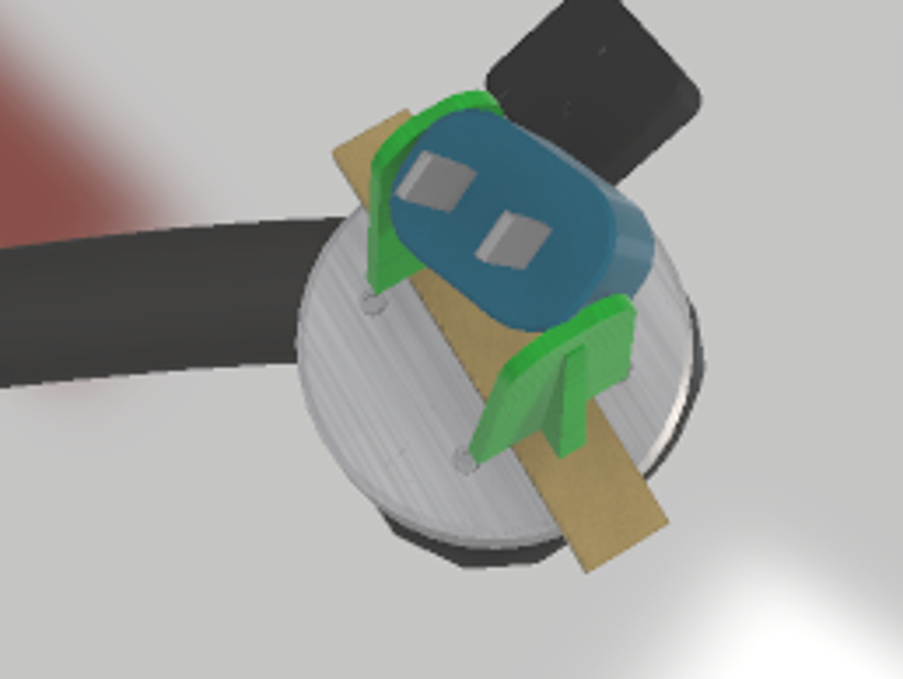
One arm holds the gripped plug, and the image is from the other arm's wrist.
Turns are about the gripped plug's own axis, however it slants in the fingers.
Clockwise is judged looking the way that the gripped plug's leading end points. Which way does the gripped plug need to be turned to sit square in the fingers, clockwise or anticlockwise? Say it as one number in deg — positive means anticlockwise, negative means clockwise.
19
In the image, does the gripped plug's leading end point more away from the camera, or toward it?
Toward
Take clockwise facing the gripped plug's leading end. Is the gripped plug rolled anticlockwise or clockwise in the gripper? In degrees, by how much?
19 degrees anticlockwise
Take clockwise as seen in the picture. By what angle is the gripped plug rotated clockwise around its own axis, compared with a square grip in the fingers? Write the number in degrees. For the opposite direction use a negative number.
-19
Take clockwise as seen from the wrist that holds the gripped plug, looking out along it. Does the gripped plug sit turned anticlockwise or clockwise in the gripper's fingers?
Clockwise
